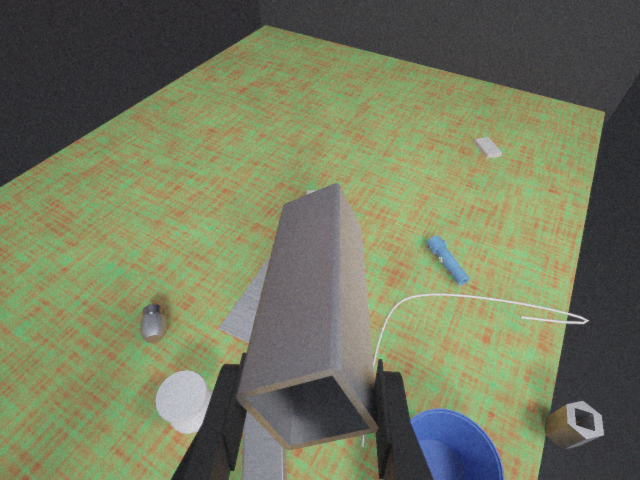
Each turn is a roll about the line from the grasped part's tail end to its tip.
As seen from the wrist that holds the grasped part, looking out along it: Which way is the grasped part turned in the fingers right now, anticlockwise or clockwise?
Anticlockwise

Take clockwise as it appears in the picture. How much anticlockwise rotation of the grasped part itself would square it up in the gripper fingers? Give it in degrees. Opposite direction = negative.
-26

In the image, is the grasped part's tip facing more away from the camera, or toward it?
Away

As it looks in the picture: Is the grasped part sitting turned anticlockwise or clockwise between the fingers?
Anticlockwise
